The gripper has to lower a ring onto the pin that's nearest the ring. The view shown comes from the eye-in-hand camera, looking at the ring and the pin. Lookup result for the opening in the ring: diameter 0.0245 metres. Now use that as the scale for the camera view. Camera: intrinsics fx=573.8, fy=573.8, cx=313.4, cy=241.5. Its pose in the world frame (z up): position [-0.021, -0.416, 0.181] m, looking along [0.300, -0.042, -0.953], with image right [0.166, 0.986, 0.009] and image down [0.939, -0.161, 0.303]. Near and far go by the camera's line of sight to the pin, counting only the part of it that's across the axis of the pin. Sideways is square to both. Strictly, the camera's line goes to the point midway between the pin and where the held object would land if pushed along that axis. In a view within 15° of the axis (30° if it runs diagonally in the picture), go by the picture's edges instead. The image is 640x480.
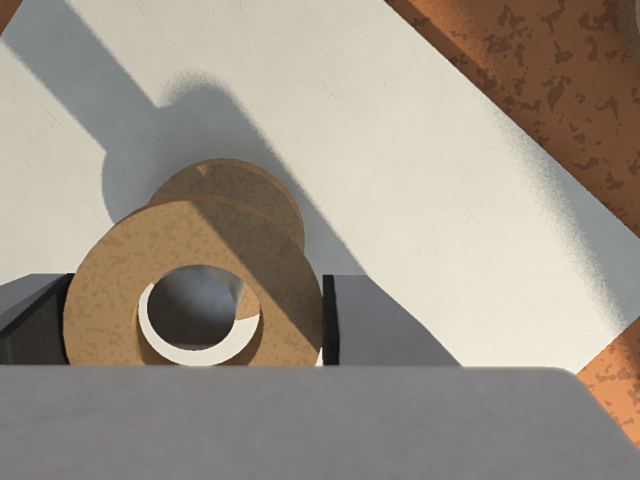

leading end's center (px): [200, 310]
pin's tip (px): [191, 311]
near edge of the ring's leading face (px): [246, 203]
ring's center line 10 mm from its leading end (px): [198, 327]
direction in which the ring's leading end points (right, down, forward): [-0.17, -0.20, 0.97]
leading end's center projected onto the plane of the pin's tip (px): [205, 299]
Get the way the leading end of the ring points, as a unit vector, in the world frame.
[0.08, -0.17, -0.98]
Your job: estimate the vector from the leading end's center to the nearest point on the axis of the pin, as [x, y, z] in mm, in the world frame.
[2.2, -3.5, 0.0]
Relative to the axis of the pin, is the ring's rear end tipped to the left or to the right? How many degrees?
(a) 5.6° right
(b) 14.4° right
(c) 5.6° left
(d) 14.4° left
a
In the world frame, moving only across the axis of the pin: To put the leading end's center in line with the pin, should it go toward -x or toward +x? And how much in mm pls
+x, 2 mm
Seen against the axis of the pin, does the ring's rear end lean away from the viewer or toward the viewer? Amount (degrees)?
toward, 9.5°
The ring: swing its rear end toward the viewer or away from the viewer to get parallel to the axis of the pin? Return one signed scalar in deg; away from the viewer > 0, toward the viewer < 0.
9.5
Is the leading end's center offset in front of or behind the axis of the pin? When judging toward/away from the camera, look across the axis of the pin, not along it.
in front
